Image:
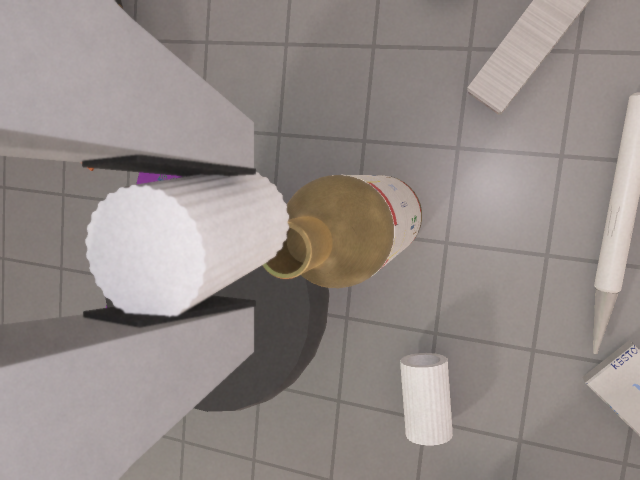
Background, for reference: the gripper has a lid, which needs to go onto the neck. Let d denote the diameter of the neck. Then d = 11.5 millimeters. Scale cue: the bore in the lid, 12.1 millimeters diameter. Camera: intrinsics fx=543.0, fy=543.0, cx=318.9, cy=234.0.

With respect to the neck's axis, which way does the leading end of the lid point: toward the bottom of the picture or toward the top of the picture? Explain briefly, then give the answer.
Leading end at [242, 218]
20 mm back along its center line: [179, 241]
If it were straight, that would be at [178, 229]
The difference has a component of 11.8 px toward the bottom of the picture
At about 7.36 px/mm, that's 11.8 / 7.36 = 1.6 mm
Its tail end leans asin(1.6 / 20) = 5° that way, so its leading end points toward the top of the picture
Answer: Up
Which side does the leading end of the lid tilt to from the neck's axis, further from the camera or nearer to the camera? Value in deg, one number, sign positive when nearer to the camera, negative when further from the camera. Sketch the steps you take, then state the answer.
If it were straight, the lid would be seen about 26° from end-on
It's seen about 27° from end-on
Its tail end leans 27 - 26 = 1° further from the camera, so its leading end points nearer to the camera
Answer: 1
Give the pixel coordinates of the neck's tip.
[283, 250]
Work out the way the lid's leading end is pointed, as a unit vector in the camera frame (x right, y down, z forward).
[0.30, -0.18, 0.94]
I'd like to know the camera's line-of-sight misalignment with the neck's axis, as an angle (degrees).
22
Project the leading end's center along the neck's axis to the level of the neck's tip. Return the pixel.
[275, 213]
